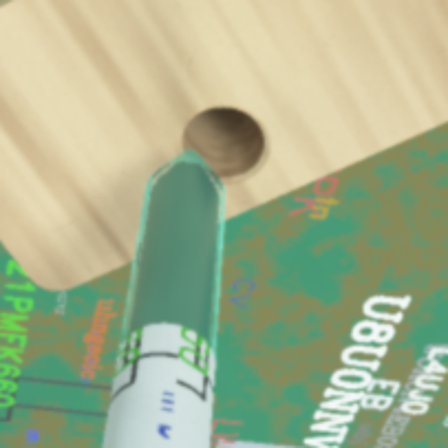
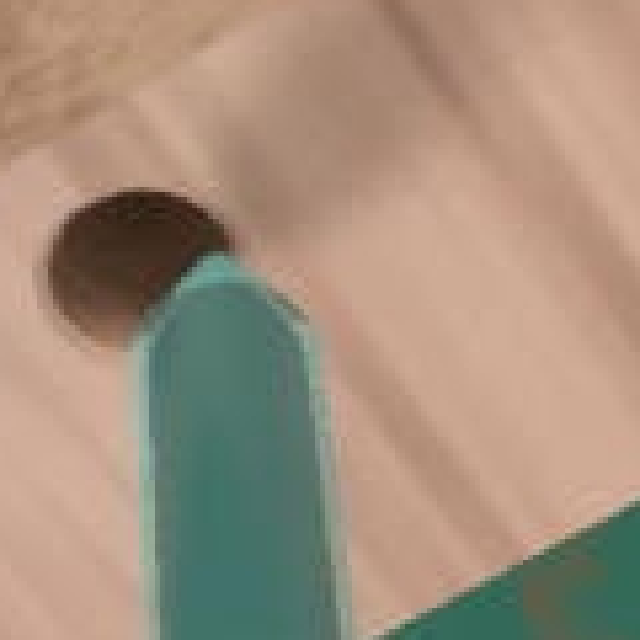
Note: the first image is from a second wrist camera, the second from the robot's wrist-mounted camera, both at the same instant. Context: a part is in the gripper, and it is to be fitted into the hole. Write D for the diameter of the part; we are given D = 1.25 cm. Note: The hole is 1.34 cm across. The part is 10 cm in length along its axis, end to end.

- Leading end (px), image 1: (189, 157)
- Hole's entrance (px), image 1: (223, 145)
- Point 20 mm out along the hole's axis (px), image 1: (217, 215)
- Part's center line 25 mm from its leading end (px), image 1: (179, 248)
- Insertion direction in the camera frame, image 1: [0.07, -0.57, 0.82]
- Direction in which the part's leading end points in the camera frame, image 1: [0.07, -0.57, 0.82]
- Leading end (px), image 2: (218, 272)
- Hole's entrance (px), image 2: (143, 279)
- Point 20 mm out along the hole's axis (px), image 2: (150, 440)
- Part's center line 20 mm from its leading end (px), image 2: (233, 435)
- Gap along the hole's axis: 1.8 mm
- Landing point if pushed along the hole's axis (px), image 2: (217, 259)
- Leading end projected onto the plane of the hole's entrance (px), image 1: (190, 151)
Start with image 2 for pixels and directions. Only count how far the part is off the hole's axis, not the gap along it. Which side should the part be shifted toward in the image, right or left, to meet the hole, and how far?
Left, 5.3 mm
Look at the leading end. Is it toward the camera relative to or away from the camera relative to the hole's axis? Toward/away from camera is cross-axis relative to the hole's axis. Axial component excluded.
Toward
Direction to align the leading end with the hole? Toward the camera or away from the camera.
Away
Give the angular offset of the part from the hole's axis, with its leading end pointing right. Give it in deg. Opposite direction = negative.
0
